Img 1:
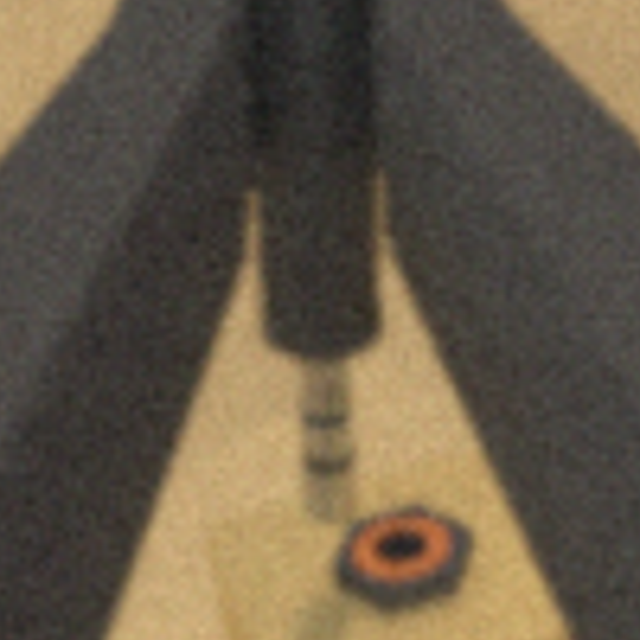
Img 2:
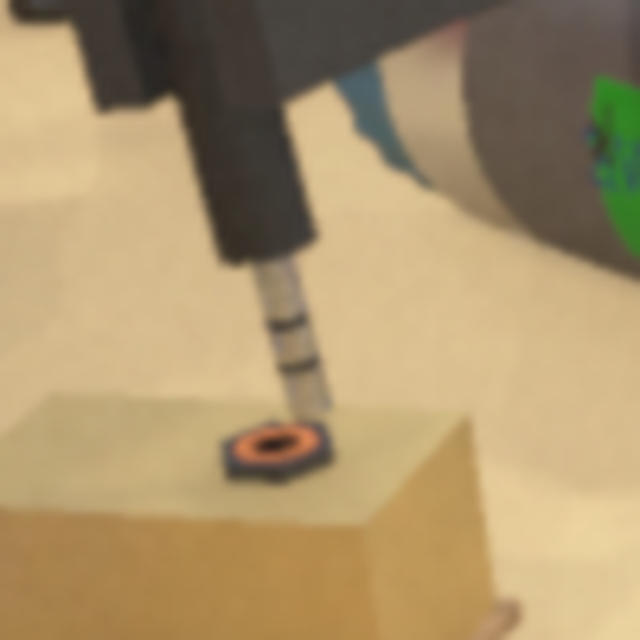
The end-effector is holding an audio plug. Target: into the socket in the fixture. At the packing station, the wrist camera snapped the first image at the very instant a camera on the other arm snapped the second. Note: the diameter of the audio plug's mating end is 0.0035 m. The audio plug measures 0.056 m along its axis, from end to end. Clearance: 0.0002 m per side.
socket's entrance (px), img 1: (401, 547)
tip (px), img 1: (330, 515)
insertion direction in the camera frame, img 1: [0.18, 0.94, 0.29]
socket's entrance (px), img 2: (276, 444)
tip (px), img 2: (313, 417)
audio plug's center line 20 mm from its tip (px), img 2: (248, 174)
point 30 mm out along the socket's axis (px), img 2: (217, 82)
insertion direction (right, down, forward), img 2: [0.08, 0.90, 0.42]
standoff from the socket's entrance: 3.0 mm
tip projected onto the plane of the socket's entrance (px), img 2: (318, 452)
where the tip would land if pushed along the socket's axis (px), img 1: (337, 553)
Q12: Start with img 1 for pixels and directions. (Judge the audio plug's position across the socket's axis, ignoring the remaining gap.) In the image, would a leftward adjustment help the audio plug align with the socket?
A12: No
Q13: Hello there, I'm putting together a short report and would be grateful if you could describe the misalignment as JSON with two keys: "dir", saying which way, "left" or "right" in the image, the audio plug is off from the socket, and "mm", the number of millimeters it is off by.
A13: {"dir": "left", "mm": 4.3}
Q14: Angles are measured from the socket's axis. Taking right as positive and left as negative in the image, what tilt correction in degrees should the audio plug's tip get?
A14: 7°
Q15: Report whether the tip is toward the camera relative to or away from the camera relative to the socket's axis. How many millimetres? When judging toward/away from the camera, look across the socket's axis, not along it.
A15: away, 0.5 mm
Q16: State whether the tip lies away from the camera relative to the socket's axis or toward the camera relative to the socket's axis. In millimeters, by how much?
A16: away, 0.5 mm
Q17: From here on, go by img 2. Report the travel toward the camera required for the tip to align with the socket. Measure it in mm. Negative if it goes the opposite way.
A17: -3.0
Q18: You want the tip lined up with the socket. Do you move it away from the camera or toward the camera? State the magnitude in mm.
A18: away, 3.0 mm
